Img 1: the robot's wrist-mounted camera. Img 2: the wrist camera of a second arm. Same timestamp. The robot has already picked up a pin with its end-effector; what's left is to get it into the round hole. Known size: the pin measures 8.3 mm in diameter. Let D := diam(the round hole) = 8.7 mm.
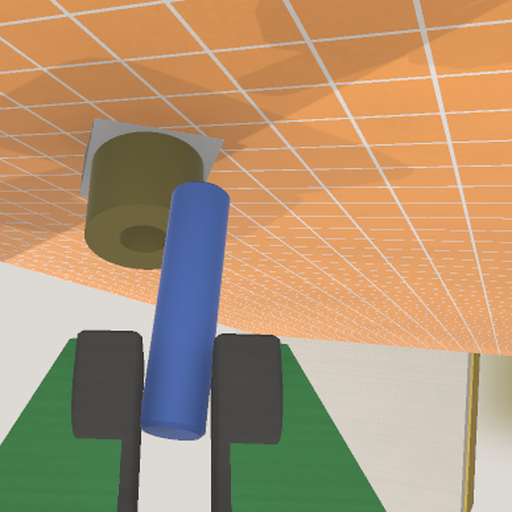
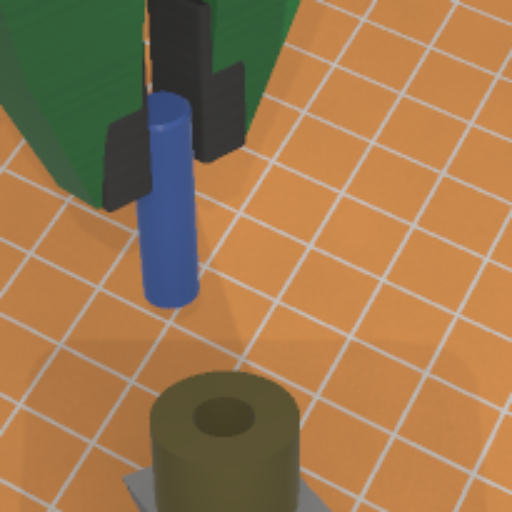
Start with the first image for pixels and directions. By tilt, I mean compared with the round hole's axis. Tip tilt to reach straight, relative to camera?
6° away from the camera.
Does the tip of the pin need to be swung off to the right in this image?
No.
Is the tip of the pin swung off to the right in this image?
Yes.
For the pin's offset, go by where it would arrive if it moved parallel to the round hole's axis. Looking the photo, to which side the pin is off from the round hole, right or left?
Right
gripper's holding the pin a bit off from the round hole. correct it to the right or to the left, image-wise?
to the left
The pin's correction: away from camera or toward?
Away from the camera.
